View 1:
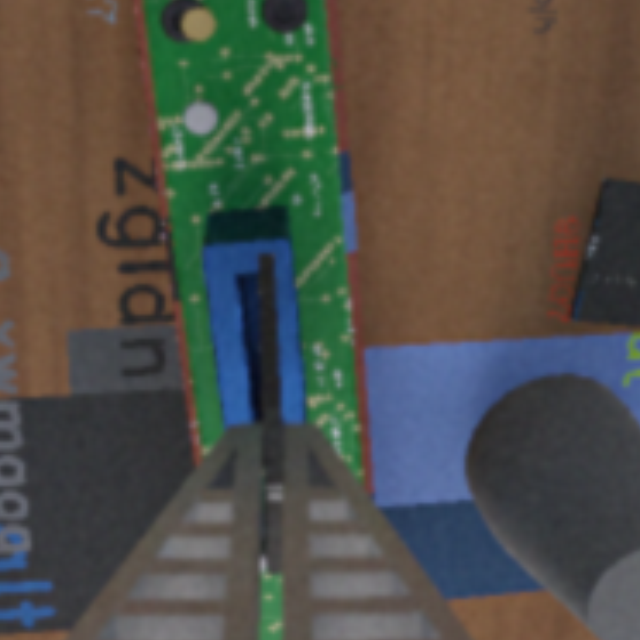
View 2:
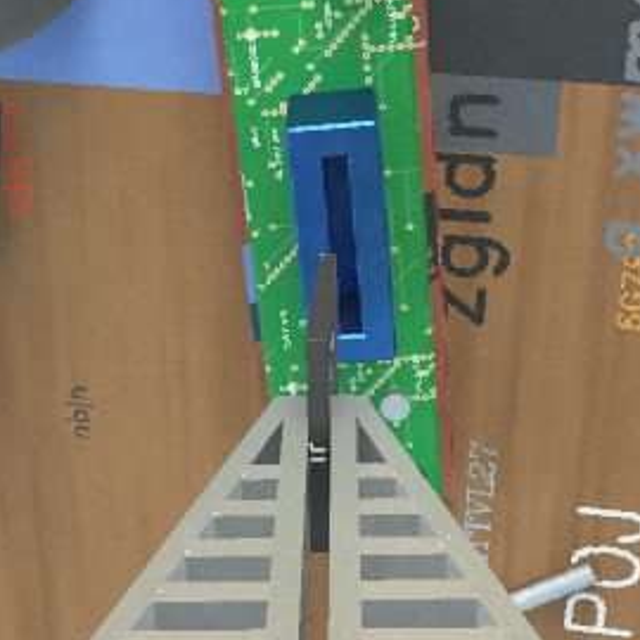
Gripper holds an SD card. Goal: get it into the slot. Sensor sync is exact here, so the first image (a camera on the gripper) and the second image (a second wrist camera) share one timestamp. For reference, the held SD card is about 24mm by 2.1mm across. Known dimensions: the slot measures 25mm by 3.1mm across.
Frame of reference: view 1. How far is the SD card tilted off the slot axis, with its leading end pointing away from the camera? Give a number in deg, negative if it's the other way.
-8

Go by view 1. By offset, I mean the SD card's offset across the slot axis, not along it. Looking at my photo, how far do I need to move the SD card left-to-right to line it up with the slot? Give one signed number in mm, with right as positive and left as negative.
-1.4 mm

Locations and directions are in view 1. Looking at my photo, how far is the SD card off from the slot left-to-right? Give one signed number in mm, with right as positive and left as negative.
+1.4 mm
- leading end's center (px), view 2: [329, 346]
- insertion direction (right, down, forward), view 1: [0.01, -0.44, 0.90]
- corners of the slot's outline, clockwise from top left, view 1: [236, 274], [259, 272], [276, 435], [254, 437]
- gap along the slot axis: 1.04 cm

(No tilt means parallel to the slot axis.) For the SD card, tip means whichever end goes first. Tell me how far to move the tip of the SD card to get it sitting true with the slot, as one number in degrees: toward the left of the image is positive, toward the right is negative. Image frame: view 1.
-2°

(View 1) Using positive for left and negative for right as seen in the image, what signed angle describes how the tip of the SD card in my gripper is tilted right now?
2°
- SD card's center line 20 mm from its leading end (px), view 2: [323, 405]

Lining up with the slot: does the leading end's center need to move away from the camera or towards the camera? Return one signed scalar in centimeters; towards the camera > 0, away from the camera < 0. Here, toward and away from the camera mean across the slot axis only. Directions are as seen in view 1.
-0.86

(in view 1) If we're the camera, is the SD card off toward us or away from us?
toward us
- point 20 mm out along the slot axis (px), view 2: [344, 319]
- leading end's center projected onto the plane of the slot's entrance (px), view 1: [269, 300]
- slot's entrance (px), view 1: [257, 357]
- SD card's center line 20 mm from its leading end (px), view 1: [272, 429]
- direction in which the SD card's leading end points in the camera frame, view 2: [0.04, -0.31, 0.95]
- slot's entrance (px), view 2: [343, 249]
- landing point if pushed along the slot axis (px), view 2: [329, 309]
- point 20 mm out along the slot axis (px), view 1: [253, 428]
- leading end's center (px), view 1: [268, 333]

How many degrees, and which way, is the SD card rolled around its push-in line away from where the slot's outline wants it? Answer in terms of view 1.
4° clockwise.
